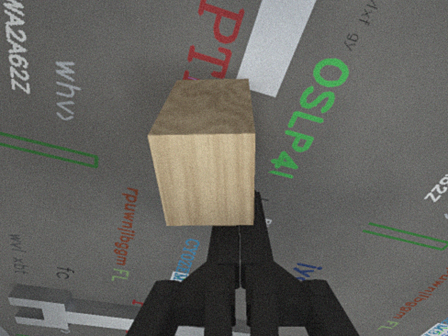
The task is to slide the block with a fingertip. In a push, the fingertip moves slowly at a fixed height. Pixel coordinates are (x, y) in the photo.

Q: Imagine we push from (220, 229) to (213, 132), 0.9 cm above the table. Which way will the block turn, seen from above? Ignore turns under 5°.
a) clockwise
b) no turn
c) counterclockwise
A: b

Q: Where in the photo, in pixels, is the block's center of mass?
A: (211, 145)

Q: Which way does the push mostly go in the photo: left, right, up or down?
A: up
